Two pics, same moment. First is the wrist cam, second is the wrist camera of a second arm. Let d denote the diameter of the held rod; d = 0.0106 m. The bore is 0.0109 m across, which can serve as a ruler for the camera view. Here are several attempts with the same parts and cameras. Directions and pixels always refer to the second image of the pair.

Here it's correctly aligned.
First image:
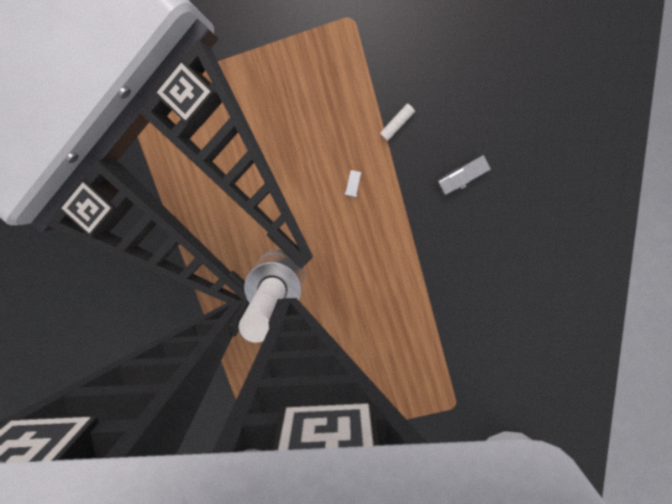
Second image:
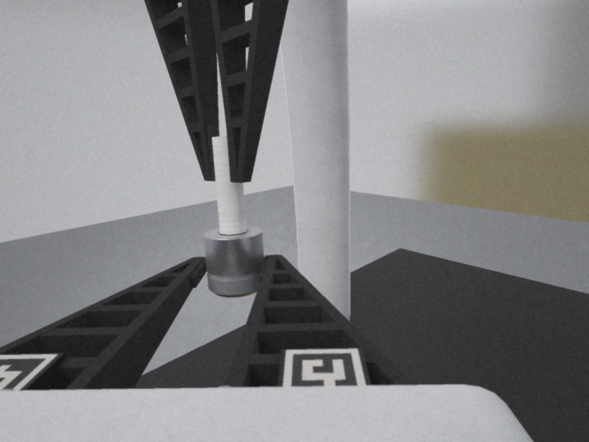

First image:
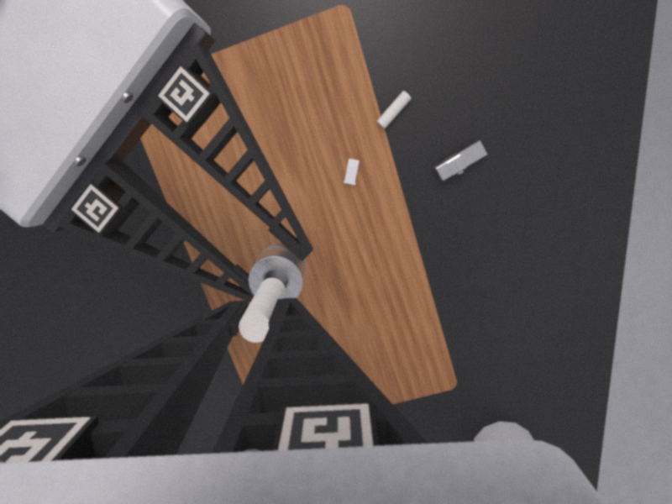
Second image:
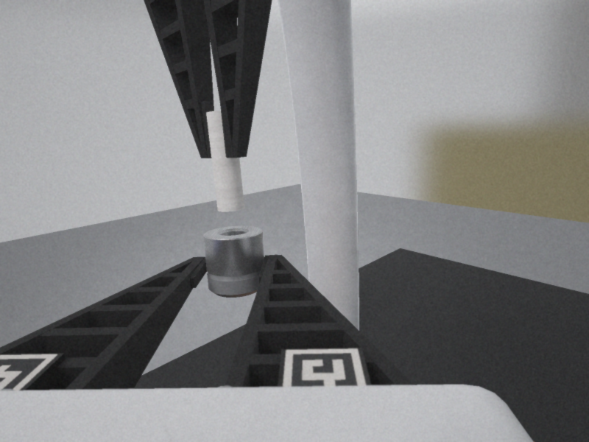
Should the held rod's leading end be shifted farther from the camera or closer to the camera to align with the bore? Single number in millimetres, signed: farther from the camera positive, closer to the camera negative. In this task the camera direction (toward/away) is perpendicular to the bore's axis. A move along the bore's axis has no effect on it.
0.0
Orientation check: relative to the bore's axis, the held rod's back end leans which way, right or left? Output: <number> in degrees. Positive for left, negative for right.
+2
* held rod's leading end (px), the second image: (231, 208)
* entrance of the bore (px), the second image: (233, 231)
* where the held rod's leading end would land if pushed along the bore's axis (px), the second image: (232, 231)

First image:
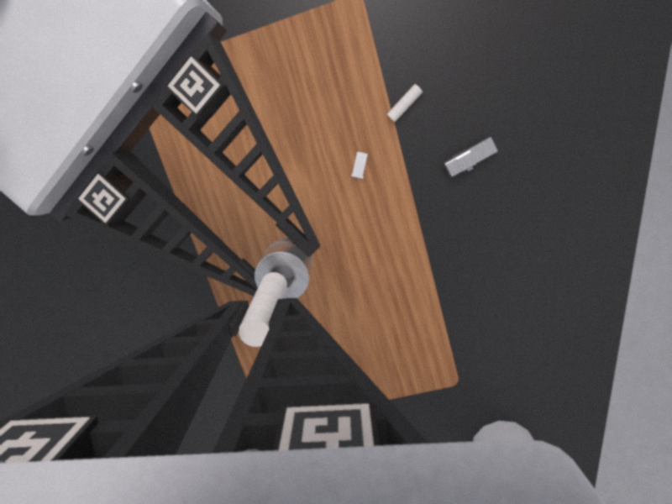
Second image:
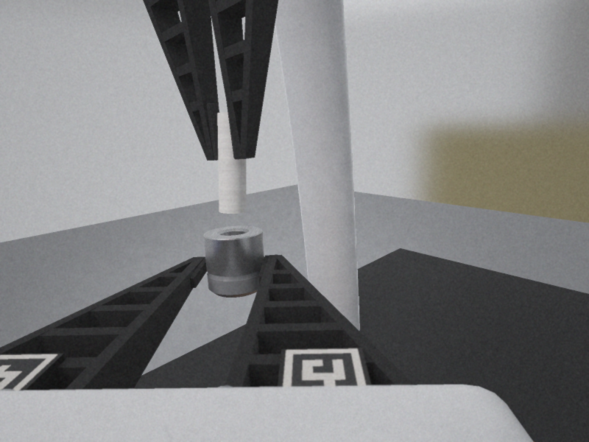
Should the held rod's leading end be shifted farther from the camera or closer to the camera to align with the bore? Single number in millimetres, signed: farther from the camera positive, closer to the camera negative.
+1.8
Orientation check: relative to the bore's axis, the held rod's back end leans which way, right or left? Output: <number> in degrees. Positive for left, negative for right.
-4
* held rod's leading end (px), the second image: (232, 211)
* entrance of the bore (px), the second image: (233, 231)
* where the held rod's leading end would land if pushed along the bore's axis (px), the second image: (234, 232)

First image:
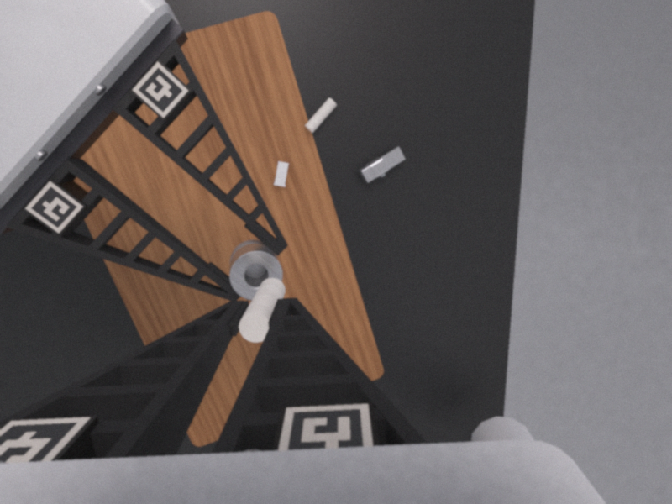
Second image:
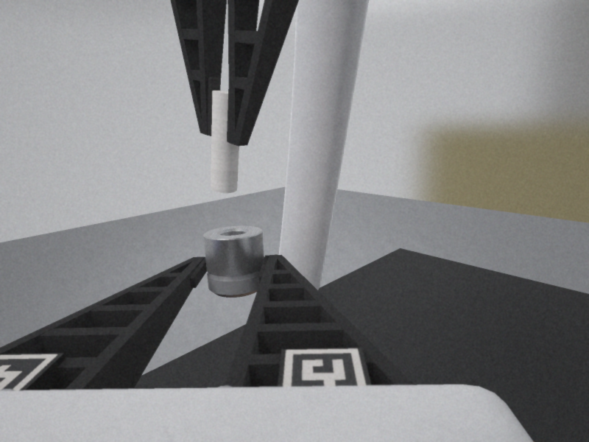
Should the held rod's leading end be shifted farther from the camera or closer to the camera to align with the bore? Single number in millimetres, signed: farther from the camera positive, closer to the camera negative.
-4.9
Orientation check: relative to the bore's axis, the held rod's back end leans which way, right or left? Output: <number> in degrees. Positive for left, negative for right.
-6
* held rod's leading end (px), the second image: (224, 188)
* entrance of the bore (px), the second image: (233, 231)
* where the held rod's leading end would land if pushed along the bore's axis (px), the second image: (227, 229)

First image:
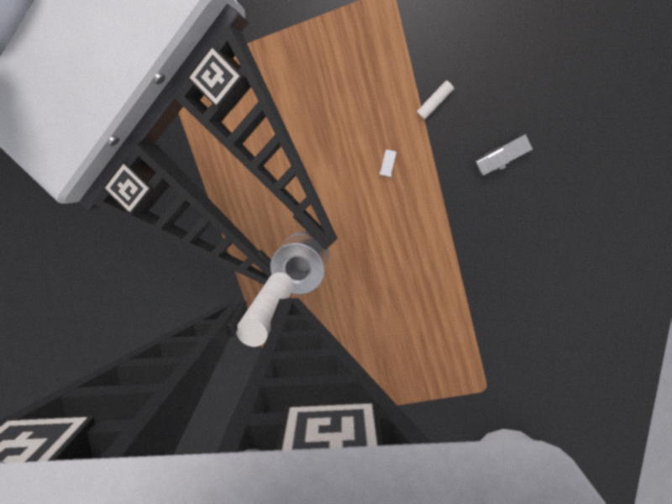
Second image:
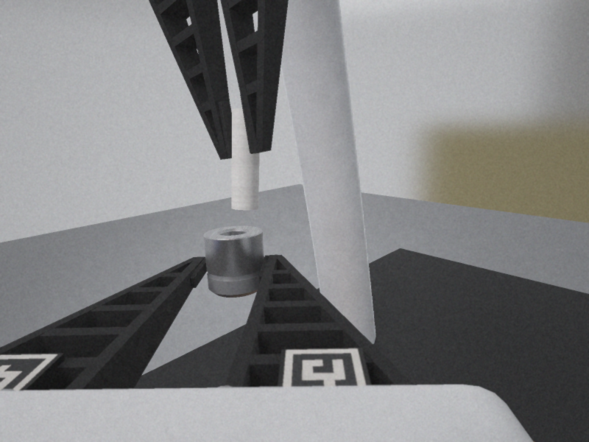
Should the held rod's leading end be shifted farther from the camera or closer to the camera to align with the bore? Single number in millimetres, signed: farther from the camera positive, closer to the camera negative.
+2.5
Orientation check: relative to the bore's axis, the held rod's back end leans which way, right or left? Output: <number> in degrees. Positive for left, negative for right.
-5
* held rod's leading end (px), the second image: (245, 208)
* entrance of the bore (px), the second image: (233, 231)
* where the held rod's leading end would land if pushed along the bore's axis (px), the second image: (246, 232)

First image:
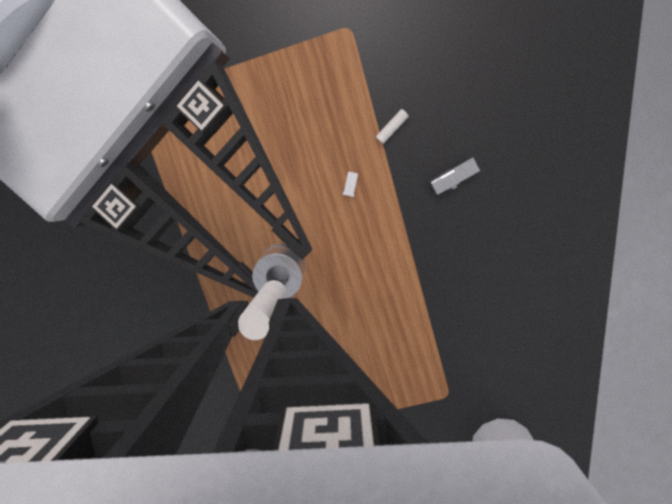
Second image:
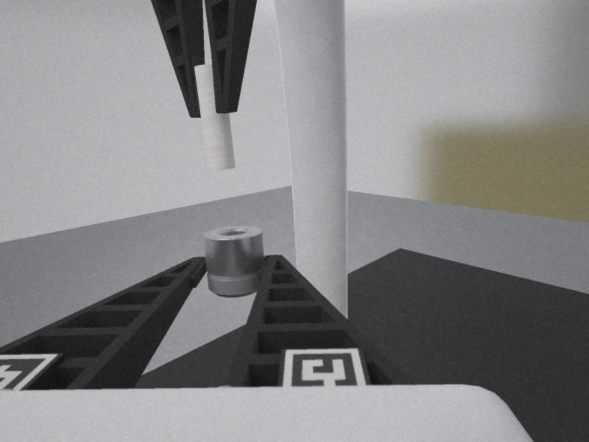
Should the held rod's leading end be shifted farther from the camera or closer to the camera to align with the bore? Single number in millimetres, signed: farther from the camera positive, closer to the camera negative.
-1.3
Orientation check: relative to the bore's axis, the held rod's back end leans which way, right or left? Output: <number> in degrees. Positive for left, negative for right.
+2
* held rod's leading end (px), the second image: (221, 168)
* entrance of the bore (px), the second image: (233, 231)
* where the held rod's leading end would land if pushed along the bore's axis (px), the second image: (226, 231)
